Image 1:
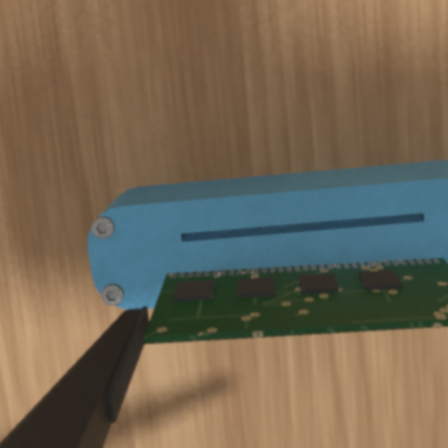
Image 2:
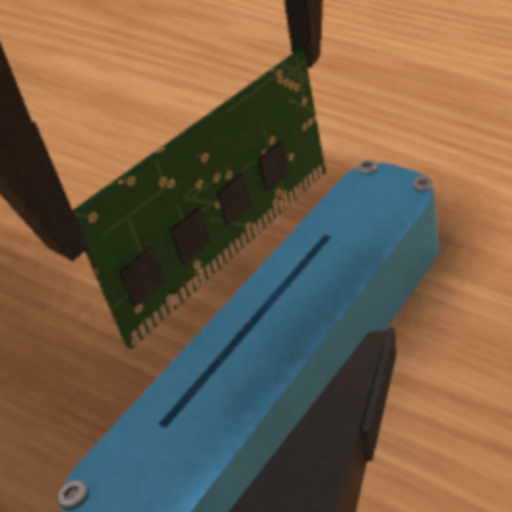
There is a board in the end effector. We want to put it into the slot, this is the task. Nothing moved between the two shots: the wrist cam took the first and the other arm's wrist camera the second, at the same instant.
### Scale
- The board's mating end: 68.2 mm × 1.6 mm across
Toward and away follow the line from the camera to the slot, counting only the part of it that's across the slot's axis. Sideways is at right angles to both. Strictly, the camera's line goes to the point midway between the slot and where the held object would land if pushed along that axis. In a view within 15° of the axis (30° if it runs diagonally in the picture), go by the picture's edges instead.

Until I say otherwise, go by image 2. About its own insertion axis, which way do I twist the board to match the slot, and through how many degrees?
Counterclockwise, through 2.4 degrees.
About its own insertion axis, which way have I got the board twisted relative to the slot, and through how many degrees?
Clockwise, through 2.4 degrees.
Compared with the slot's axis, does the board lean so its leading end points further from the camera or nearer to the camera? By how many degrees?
nearer, 2.0°
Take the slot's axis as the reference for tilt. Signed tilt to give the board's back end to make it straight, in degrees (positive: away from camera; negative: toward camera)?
-2.0°
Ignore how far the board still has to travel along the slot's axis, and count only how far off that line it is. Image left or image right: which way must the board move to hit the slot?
Image left
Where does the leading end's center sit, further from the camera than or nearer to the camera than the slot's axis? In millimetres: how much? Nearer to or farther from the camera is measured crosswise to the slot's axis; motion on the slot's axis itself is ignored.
nearer, 1.9 mm
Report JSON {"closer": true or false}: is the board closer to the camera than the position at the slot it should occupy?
{"closer": true}
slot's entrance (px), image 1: [302, 227]
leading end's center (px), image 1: [305, 268]
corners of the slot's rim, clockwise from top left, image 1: [182, 233], [422, 212], [422, 221], [183, 242]
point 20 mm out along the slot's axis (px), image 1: [303, 249]
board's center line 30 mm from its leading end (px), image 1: [315, 315]
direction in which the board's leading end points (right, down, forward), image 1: [-0.03, -0.17, 0.99]
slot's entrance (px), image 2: [253, 320]
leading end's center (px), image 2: [237, 250]
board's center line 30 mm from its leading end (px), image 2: [210, 150]
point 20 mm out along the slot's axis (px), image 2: [237, 268]
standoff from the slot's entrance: 27.5 mm
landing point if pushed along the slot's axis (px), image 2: [261, 323]
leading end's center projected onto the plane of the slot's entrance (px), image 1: [302, 235]
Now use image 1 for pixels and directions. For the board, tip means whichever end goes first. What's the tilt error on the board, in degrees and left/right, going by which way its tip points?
2.4° left
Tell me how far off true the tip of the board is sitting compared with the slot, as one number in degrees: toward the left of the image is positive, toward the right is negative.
2.4°
